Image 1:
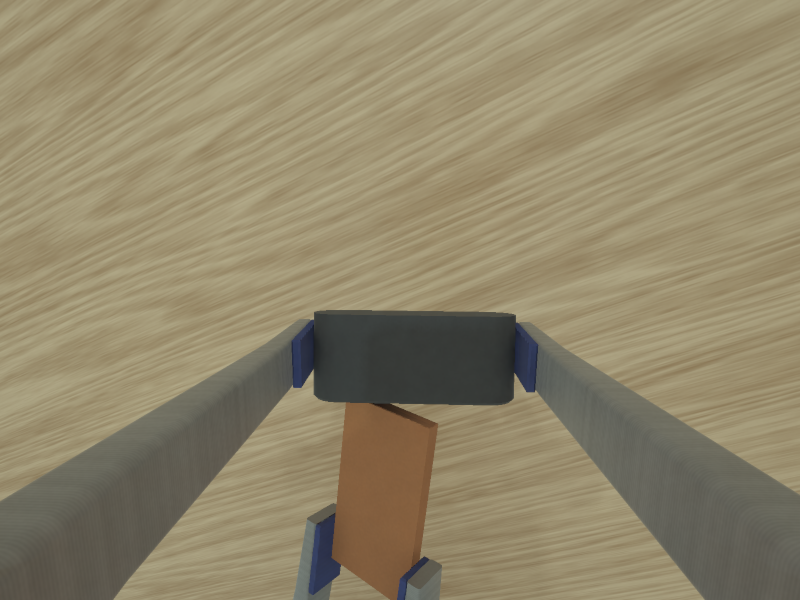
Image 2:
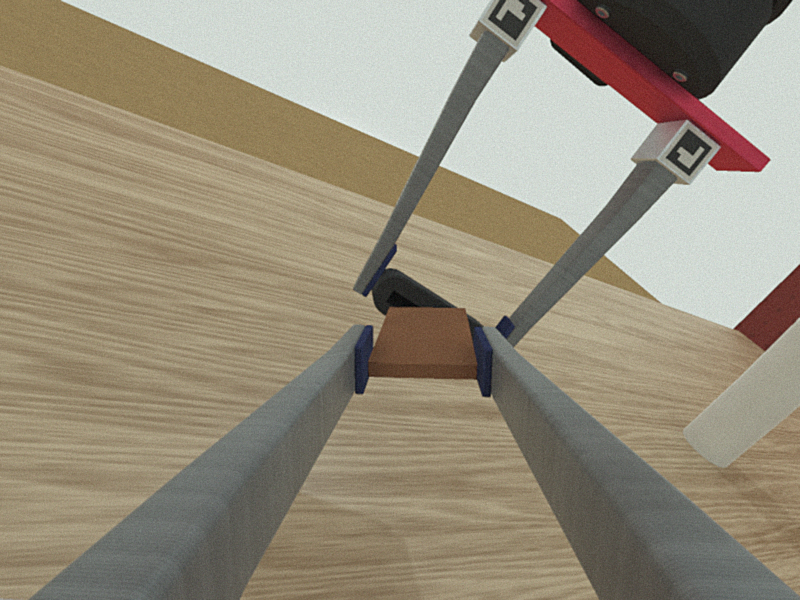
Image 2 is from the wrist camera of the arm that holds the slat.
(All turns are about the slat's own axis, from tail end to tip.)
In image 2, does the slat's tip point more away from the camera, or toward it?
Away
